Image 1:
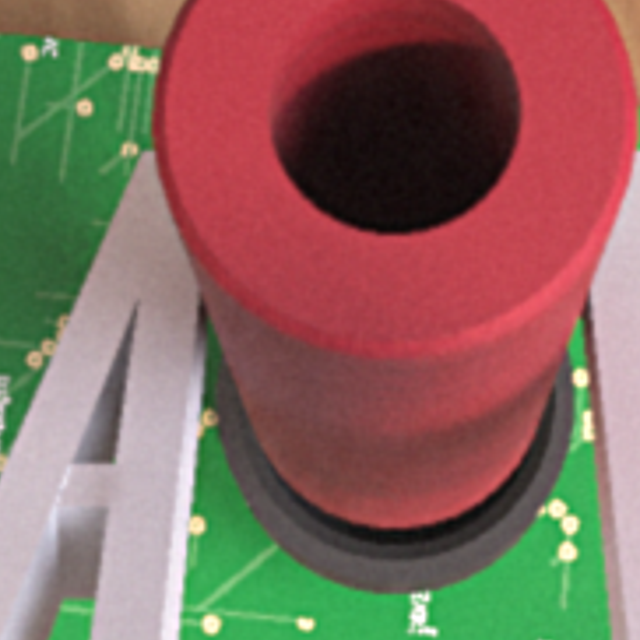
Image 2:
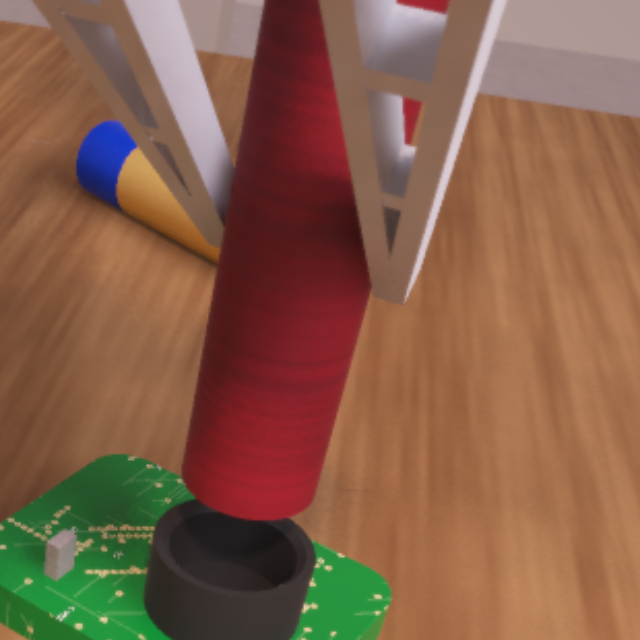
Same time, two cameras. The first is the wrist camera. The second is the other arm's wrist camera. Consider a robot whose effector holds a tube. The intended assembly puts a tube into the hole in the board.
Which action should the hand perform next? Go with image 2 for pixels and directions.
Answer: It's lined up and straight, so guide it straight in.
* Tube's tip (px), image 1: (394, 372)
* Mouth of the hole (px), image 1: (396, 396)
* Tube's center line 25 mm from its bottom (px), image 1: (394, 308)
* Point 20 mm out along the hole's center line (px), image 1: (395, 352)
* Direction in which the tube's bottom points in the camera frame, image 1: [0.00, 0.34, 0.94]
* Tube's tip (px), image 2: (248, 479)
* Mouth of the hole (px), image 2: (234, 544)
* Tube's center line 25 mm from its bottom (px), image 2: (283, 323)
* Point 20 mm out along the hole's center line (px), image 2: (259, 432)
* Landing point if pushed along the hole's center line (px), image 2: (233, 544)
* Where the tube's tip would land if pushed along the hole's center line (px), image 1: (394, 397)
